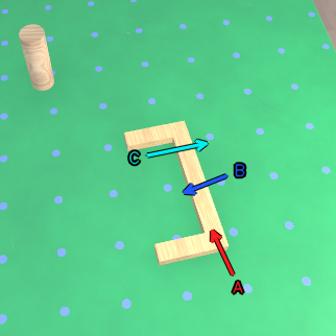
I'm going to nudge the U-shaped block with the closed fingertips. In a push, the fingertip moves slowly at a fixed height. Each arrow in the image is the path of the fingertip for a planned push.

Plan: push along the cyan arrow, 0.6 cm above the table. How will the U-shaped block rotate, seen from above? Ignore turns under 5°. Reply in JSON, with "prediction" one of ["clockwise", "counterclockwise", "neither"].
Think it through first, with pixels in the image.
The push goes from (148, 155) to (205, 143).
In the image, it goes mostly right.
The center of mass is at (183, 185).
The push's line passes above the center of mass.
Pushing right, above the center of mass, turns it clockwise.
Answer: {"prediction": "clockwise"}
